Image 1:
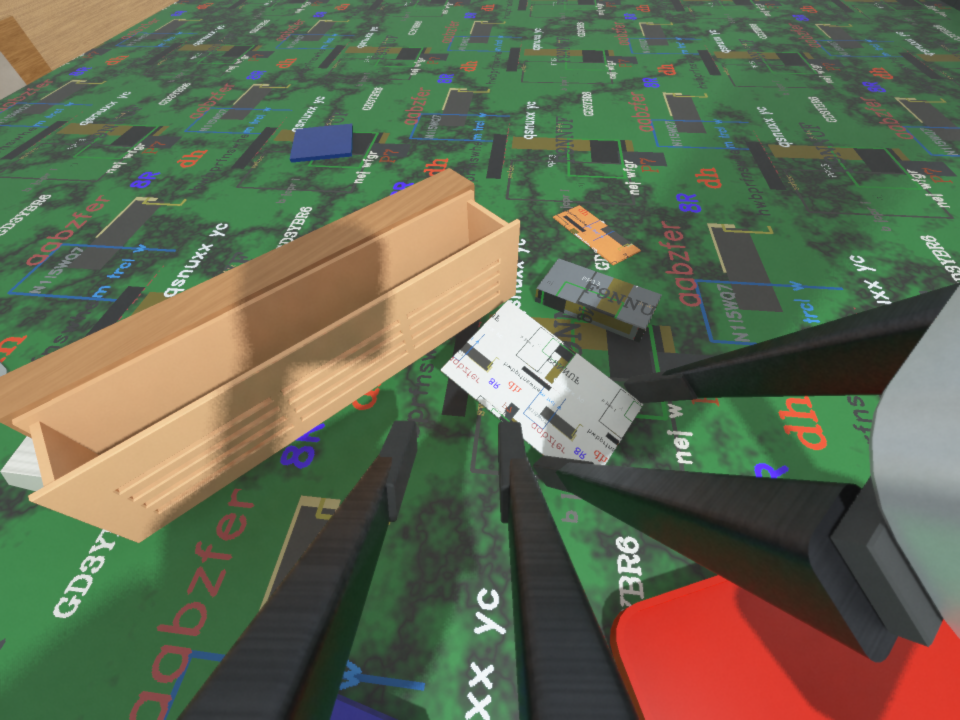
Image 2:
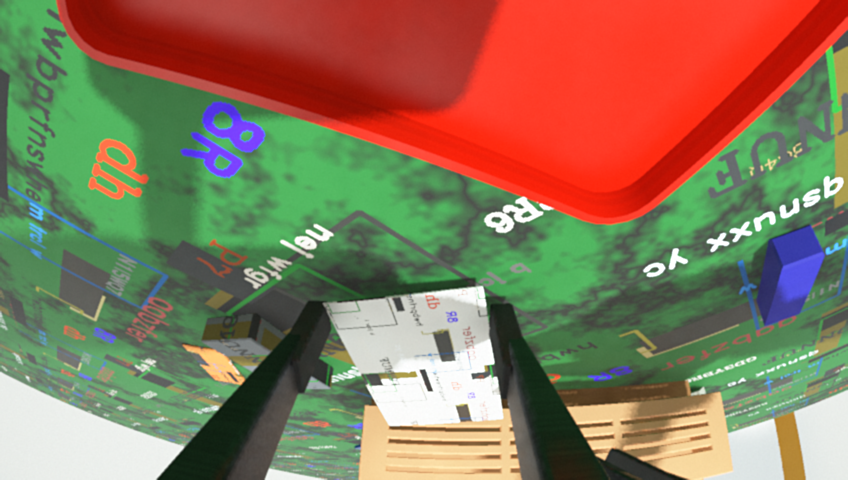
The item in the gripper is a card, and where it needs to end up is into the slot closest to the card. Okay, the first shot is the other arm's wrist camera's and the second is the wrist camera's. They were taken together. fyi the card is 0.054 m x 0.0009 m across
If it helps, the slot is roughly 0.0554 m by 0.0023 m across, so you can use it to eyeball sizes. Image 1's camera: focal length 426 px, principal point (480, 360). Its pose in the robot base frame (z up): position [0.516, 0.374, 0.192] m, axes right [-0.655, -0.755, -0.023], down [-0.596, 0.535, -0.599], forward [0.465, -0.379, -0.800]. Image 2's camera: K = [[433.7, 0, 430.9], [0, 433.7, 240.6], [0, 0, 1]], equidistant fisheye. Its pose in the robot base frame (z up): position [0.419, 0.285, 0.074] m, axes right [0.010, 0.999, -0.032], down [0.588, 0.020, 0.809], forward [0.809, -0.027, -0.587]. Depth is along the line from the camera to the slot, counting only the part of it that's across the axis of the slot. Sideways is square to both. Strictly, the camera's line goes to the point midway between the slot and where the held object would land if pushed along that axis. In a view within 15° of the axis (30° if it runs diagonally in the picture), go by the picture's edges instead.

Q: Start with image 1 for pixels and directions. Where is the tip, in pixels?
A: (476, 333)
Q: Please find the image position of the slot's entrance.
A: (459, 318)
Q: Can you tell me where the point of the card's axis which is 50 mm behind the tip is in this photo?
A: (555, 397)
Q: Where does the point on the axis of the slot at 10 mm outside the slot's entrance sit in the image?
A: (471, 329)
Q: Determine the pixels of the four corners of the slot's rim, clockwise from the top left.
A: (414, 344), (498, 291), (498, 294), (415, 347)
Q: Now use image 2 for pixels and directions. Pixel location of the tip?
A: (445, 422)
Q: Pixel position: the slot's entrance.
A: (444, 428)
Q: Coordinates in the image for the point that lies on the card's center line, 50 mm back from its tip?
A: (422, 361)
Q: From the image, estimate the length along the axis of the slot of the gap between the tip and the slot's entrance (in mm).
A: 13.3 mm
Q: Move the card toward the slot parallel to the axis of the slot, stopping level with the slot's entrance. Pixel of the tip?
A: (444, 427)
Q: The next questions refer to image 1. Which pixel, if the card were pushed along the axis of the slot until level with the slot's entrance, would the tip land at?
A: (459, 318)
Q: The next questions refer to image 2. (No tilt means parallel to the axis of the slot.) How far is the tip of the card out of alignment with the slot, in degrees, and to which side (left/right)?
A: 11 degrees, right
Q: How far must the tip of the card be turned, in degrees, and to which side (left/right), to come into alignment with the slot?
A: 11 degrees, left
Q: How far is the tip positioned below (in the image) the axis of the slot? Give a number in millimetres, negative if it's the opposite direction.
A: -0.3
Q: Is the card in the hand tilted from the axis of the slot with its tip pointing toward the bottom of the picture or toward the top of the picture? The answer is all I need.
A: down
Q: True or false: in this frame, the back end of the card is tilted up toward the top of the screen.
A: True
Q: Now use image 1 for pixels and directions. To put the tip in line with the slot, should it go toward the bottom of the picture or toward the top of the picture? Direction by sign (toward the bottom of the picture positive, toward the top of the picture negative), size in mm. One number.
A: -0.1
